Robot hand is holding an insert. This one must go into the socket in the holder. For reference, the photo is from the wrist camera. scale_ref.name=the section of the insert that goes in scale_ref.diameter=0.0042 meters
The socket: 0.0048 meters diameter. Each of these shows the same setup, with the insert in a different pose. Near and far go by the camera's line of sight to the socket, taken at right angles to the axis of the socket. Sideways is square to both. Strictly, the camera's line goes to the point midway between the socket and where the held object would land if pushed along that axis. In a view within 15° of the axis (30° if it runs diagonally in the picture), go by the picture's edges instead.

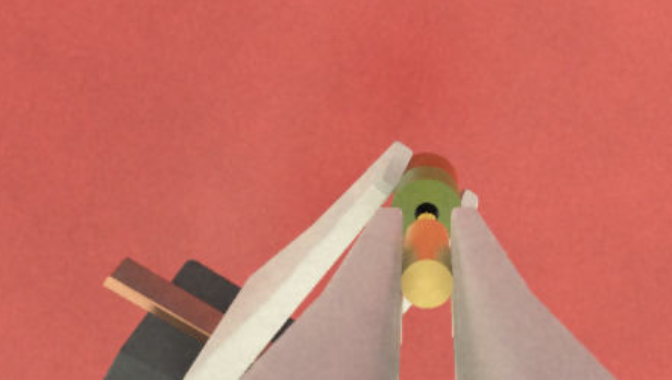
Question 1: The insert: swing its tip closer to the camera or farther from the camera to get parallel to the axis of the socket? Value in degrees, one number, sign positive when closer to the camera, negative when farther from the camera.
0

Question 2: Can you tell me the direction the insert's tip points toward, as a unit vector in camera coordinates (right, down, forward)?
[-0.04, -0.31, 0.95]

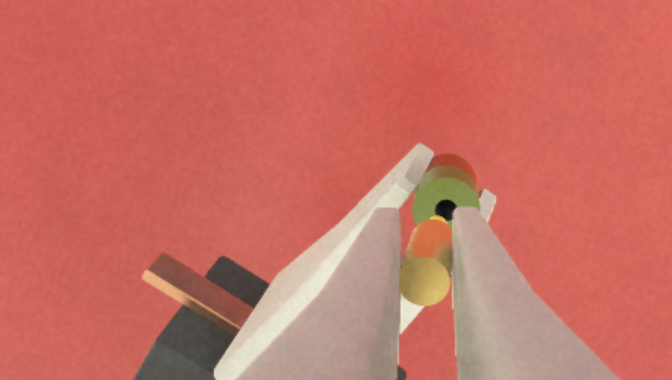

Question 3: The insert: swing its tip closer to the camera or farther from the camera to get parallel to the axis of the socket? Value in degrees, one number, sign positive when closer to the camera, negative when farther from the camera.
1

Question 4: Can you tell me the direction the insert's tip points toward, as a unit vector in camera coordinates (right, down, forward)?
[0.04, -0.28, 0.96]

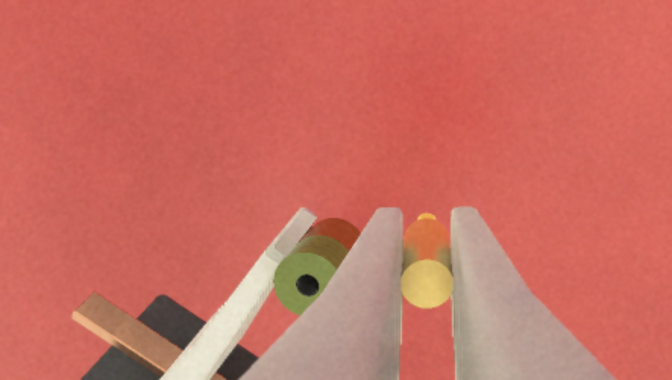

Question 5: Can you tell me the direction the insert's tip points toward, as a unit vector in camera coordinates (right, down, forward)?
[-0.04, -0.31, 0.95]

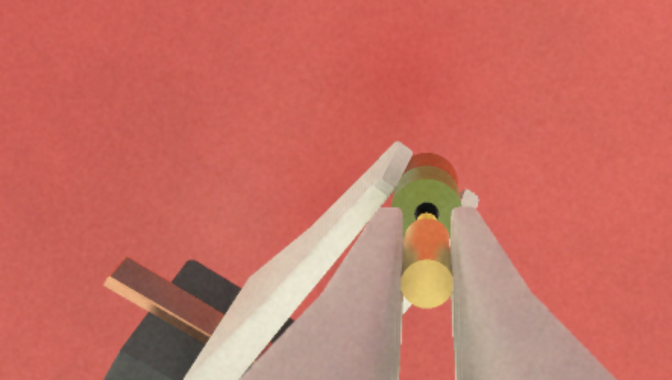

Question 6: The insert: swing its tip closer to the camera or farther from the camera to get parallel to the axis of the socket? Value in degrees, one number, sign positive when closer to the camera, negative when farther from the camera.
0

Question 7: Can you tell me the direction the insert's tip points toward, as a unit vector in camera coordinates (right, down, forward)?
[-0.04, -0.31, 0.95]
